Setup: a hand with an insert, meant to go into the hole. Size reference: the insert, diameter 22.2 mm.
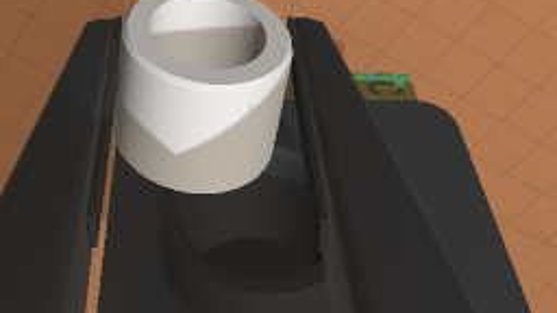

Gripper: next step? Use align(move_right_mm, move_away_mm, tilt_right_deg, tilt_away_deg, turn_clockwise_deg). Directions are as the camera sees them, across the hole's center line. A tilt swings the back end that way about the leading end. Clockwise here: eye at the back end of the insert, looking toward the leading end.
align(9.2, -0.8, -7, 1, 0)
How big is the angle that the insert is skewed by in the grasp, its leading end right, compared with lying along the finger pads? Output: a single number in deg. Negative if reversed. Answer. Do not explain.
-7
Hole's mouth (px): (259, 205)
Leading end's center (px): (193, 130)
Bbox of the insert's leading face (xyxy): [113, 76, 273, 193]
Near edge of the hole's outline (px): (261, 272)
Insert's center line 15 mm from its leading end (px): (205, 43)
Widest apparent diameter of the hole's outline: 160 px
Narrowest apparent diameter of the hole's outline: 123 px
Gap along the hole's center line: 12.8 mm
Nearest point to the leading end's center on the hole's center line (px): (260, 136)
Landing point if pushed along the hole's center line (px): (194, 198)
